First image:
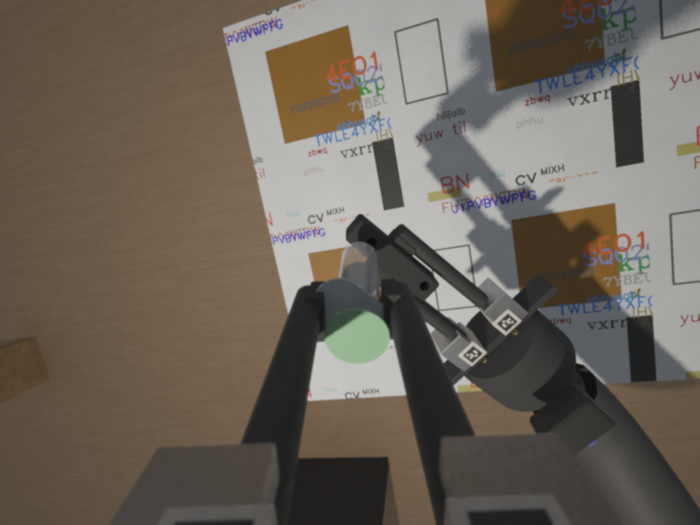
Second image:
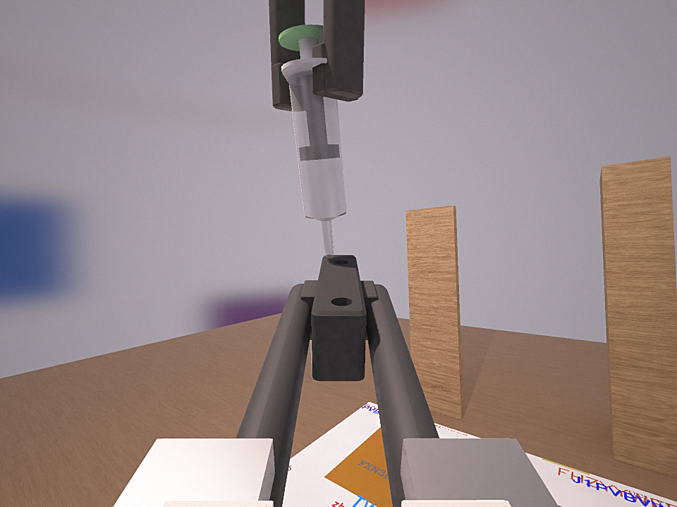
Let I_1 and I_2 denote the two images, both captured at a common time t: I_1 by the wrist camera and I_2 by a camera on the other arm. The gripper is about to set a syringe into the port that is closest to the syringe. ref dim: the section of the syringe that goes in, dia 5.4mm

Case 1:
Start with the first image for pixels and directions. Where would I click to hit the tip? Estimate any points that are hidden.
[359, 245]
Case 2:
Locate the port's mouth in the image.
[371, 243]
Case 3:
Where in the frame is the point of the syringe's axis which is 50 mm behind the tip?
[358, 277]
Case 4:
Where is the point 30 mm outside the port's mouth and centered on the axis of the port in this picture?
[374, 256]
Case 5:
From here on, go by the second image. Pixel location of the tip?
[329, 256]
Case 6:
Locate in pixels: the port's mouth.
[341, 262]
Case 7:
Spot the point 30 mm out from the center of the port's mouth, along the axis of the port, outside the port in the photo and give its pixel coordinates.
[341, 204]
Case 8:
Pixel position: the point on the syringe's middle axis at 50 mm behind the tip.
[320, 159]
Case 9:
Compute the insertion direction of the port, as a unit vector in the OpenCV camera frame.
[-0.01, 0.97, 0.23]
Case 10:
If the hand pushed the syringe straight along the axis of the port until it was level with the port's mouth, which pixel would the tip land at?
[329, 259]
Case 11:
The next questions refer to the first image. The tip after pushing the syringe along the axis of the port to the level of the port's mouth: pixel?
[359, 244]
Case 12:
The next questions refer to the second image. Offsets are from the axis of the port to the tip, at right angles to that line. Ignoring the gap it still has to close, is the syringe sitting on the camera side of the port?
No
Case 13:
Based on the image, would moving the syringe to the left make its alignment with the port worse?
Yes
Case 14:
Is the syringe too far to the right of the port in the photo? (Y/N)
N
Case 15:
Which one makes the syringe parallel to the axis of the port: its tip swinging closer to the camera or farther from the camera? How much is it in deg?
closer, 1 degree
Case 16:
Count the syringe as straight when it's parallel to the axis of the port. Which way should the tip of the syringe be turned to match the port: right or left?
Left
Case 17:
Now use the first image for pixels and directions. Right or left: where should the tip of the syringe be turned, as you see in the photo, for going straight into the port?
left
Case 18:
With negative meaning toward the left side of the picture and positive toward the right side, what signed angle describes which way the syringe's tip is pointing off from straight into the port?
+3°
